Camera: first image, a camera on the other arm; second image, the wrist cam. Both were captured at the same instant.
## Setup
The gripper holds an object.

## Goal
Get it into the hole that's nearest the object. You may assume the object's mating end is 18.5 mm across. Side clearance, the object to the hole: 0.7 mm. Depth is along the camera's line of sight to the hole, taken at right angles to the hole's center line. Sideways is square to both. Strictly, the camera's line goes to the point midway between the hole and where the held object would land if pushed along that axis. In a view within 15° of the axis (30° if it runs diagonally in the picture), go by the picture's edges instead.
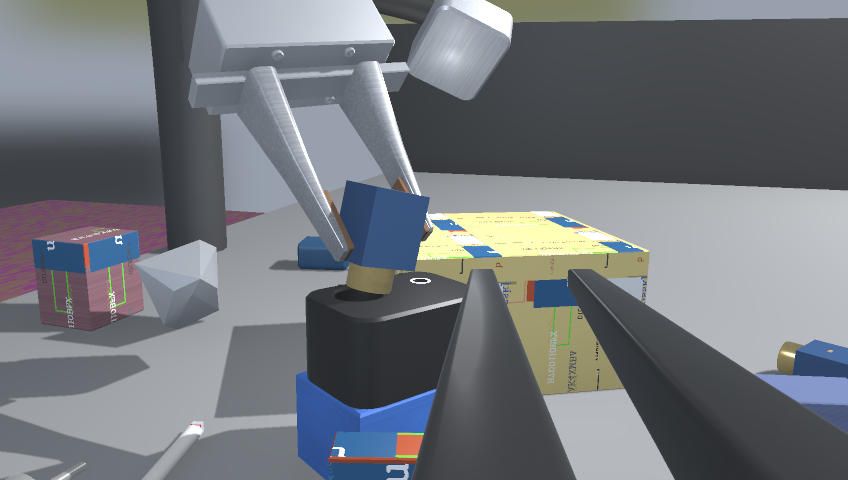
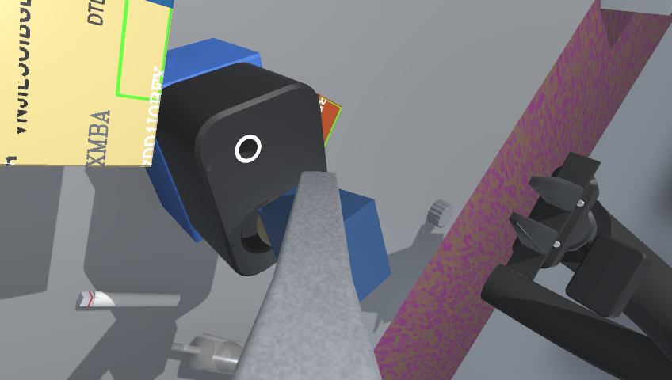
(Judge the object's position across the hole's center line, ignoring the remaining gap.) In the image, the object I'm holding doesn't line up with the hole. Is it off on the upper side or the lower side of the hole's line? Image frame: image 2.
upper
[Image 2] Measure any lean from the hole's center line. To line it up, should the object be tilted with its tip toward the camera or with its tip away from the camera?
Tilt it 11.4° with its tip toward the camera.
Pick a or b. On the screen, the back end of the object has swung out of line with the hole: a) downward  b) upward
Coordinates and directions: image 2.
b
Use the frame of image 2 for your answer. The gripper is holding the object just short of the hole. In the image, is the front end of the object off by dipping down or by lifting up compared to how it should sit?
down
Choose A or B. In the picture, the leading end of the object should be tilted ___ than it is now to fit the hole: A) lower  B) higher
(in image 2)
B
